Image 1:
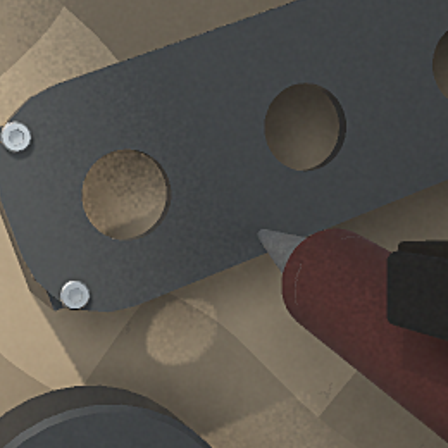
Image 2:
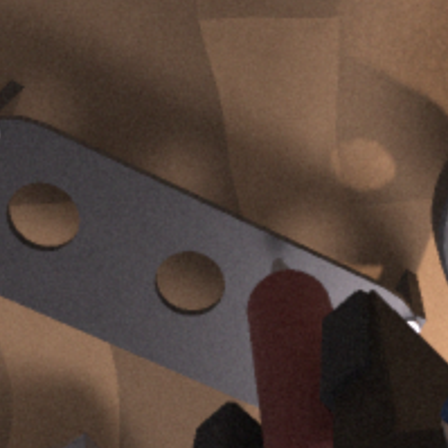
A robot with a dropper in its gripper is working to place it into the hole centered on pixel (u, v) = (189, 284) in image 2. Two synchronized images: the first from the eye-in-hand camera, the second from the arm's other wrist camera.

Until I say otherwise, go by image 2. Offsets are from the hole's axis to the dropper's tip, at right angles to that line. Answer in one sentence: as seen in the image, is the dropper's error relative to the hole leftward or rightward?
Its error is rightward.
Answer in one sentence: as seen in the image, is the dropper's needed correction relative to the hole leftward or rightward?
Its needed correction is leftward.
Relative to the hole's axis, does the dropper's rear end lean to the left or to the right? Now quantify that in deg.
Right, 4°
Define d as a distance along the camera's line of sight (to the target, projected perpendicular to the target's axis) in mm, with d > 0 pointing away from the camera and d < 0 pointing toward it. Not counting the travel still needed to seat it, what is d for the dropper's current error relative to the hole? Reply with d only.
-9.3
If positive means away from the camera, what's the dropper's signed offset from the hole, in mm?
-9.3 mm
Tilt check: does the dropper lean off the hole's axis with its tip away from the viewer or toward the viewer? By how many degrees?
Away, 6°
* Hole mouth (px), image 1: [305, 127]
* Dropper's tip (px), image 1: [263, 235]
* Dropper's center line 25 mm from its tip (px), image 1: [318, 271]
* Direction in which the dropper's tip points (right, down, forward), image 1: [-0.32, -0.22, 0.92]
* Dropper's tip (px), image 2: [278, 262]
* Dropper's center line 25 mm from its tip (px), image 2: [287, 301]
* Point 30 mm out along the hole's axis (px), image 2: [174, 346]
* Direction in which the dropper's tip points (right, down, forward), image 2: [-0.14, -0.34, 0.93]
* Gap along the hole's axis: 3.2 mm
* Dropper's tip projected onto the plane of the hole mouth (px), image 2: [278, 257]
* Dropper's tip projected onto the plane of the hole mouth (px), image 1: [257, 233]
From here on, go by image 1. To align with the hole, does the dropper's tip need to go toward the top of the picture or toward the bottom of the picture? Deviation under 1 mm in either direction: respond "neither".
Up
